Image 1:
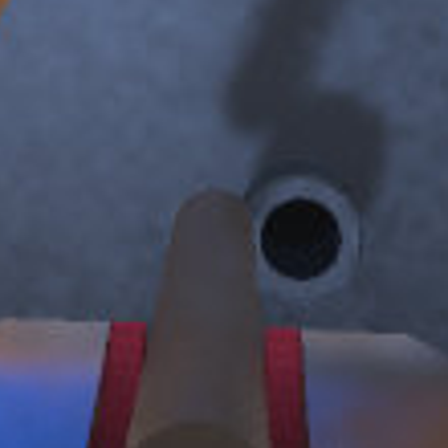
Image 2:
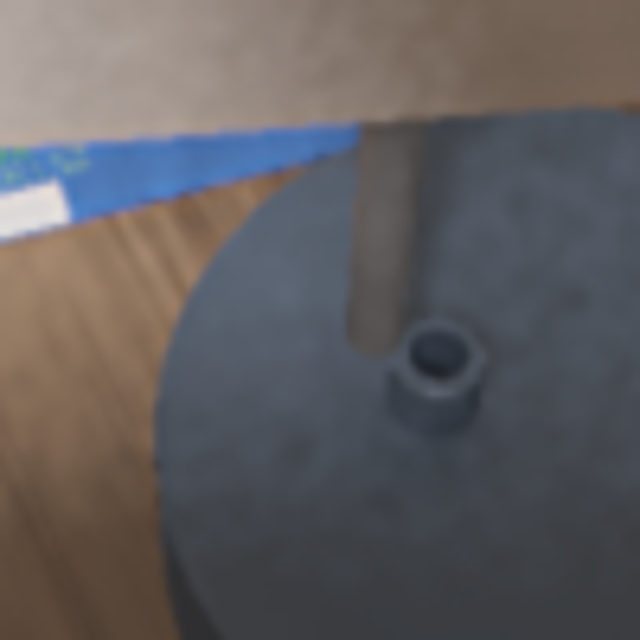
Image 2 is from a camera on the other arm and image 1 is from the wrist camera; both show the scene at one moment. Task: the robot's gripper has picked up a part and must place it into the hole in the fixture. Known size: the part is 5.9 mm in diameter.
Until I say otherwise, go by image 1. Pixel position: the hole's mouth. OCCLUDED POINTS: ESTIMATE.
[300, 239]

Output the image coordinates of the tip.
[213, 229]

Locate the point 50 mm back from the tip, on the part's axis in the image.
[203, 374]

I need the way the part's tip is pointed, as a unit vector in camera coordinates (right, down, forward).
[-0.01, 0.06, 1.00]

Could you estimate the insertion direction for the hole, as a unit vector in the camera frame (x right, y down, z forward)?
[-0.01, 0.06, 1.00]

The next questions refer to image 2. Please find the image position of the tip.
[374, 332]

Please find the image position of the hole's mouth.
[438, 354]

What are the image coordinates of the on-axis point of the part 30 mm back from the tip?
[391, 141]

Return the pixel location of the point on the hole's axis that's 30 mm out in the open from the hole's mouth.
[463, 169]

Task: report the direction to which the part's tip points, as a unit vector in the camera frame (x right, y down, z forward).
[0.05, 0.56, 0.83]

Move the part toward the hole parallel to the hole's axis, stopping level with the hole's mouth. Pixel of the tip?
[373, 351]

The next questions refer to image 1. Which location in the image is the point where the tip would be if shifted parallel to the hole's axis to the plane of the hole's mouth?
[214, 223]
